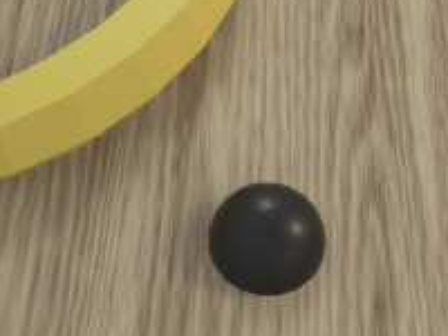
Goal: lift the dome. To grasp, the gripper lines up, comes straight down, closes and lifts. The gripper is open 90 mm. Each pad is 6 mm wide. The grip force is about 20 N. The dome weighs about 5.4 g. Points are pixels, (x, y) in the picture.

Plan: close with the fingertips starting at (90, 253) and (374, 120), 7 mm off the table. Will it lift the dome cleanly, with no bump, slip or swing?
No
